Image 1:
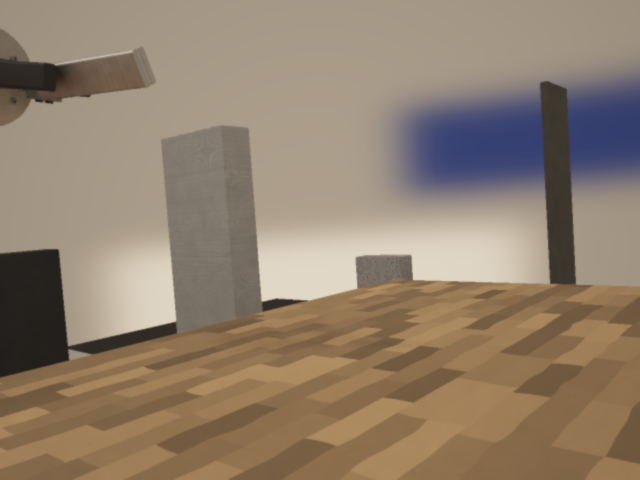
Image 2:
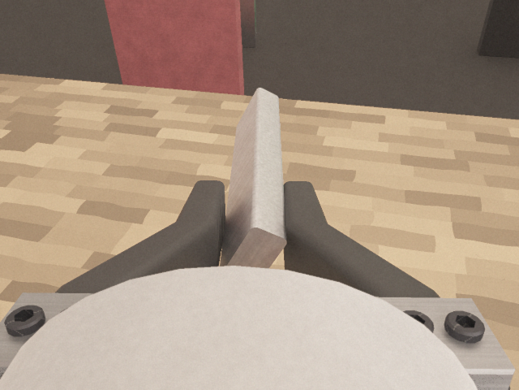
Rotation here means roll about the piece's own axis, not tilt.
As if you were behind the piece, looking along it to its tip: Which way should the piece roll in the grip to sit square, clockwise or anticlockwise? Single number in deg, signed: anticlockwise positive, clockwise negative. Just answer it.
27
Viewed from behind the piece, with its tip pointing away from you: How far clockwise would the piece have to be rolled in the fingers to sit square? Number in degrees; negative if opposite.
-27
